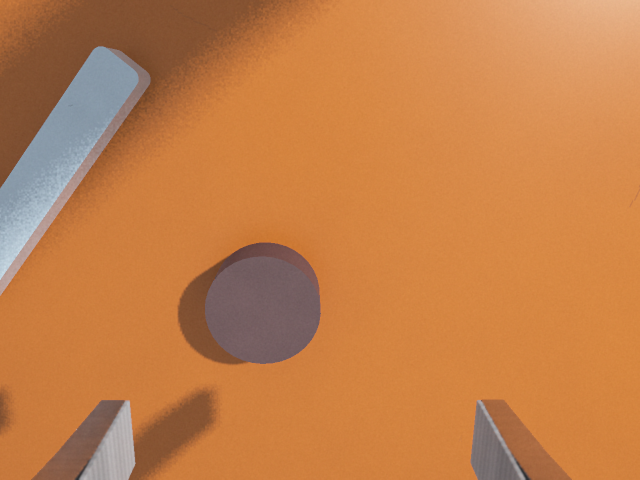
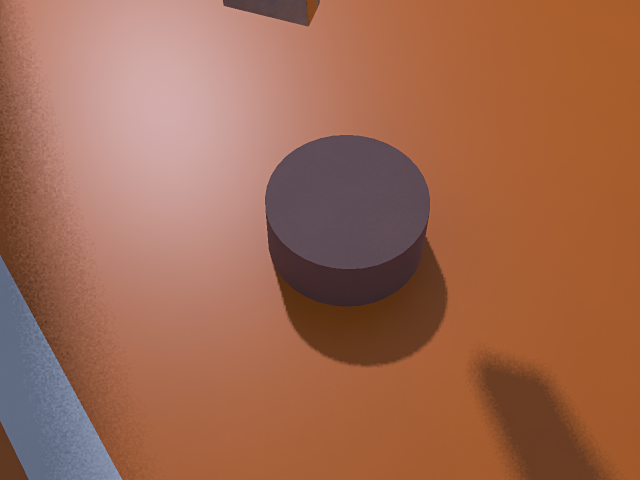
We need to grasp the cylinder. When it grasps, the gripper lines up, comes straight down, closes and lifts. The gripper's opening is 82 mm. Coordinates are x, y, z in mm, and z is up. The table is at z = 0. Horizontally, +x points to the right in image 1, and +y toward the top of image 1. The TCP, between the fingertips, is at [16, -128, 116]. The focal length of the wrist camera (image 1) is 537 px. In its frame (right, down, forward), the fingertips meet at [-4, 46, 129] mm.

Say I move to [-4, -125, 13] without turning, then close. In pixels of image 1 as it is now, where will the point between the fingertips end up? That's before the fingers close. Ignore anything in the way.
[256, 279]

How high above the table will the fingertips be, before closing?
13 mm

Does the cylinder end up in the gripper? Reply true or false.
true
